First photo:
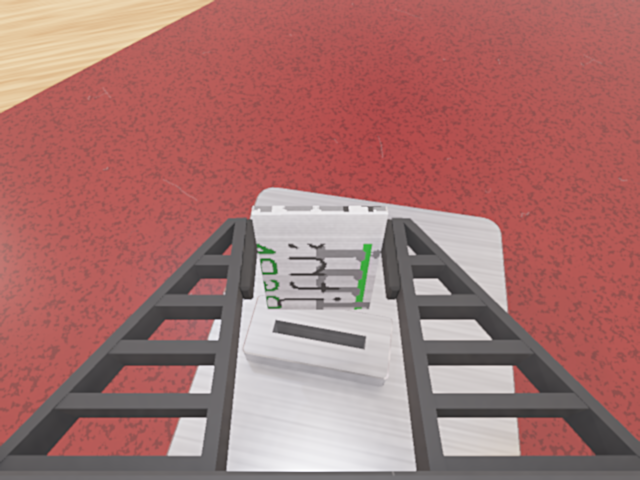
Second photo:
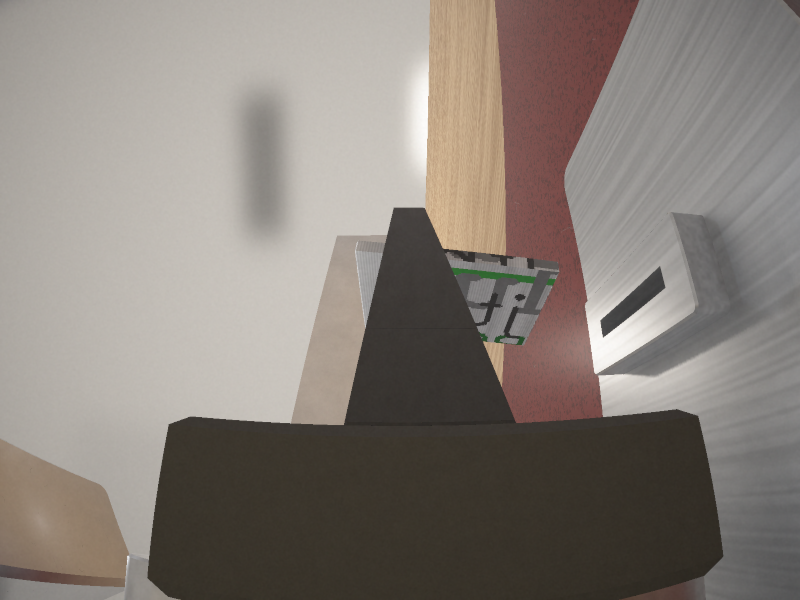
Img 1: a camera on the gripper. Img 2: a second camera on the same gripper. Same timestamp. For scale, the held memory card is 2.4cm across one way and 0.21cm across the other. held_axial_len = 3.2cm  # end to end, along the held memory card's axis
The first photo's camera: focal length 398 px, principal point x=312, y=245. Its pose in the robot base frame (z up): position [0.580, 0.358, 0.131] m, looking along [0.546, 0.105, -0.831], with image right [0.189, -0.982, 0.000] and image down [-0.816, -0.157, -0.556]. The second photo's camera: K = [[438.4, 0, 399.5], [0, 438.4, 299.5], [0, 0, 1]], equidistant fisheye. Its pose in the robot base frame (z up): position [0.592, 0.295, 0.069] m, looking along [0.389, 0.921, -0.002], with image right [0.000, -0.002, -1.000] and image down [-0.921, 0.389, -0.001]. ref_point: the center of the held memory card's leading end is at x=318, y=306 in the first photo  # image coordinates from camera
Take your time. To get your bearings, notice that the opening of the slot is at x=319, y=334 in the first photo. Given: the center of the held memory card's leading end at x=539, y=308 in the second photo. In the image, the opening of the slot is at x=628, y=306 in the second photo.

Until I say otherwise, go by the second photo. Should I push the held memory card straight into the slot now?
Not yet. Swing the held memory card's tail end 6.0 degrees down in the image and 4.1 degrees closer to the camera, pivoting on its leading end. Twist it 10.9 degrees clockwise, as seen from its tail end. Then push it straight in.
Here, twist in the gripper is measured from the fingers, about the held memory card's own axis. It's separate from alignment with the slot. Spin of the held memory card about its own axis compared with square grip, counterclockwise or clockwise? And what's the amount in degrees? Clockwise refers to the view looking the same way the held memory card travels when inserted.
0.0 degrees
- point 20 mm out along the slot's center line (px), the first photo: x=320, y=302
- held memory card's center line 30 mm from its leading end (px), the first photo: x=319, y=217
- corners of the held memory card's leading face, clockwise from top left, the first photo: x=268, y=302, x=368, y=302, x=369, y=310, x=267, y=310
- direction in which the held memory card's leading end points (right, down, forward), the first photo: [0.00, 0.66, 0.75]
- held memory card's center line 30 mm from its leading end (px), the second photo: x=372, y=290
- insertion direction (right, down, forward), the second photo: [1.00, 0.00, 0.00]
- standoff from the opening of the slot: 18.2 mm
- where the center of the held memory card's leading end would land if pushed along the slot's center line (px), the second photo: x=627, y=308
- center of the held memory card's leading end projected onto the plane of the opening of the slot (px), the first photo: x=317, y=334
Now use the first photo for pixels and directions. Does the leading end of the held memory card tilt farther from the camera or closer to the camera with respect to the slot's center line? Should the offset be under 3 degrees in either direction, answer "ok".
closer
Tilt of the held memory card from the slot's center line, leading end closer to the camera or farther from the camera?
closer
